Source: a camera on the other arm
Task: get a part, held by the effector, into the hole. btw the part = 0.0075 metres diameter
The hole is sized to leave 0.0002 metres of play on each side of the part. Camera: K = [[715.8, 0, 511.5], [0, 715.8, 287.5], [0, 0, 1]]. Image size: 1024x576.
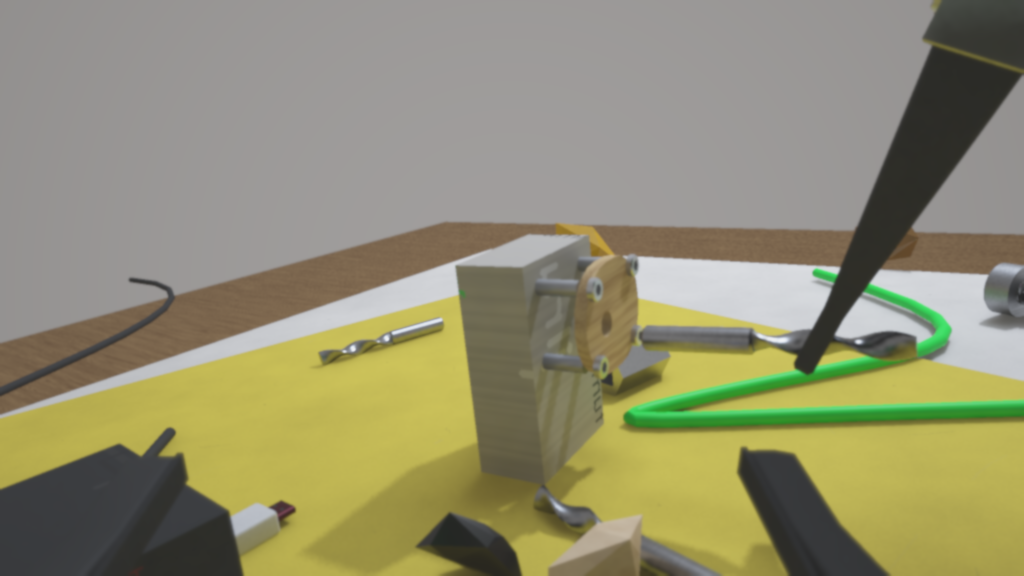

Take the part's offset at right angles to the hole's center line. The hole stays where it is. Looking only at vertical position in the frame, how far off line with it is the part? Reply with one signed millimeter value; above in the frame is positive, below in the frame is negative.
-3.2 mm

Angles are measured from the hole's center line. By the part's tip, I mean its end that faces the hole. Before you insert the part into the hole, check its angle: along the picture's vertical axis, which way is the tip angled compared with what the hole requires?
Down

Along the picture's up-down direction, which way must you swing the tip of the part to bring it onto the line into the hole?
Upward

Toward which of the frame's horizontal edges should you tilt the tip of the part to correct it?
Toward the top edge
